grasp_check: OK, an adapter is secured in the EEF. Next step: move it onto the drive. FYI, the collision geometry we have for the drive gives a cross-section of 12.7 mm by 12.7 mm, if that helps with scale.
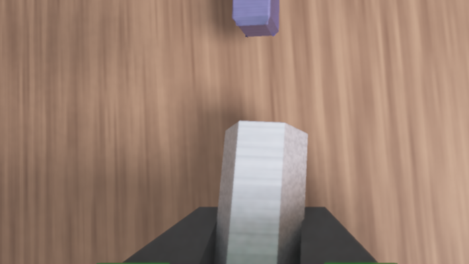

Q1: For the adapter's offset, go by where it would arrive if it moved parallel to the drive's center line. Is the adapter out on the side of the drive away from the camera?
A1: No

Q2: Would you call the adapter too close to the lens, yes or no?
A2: Yes

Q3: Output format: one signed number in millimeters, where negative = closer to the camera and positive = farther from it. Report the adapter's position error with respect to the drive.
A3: -4.9

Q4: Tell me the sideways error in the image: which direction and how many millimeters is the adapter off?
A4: Right, 4.1 mm

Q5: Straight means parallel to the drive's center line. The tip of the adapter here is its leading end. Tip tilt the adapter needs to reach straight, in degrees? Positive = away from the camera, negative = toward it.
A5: -7.9°

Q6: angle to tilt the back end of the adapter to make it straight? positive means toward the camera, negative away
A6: -7.9°

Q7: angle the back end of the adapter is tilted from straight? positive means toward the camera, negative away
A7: +7.9°

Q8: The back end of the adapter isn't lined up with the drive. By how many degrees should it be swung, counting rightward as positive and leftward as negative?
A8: +2.7°
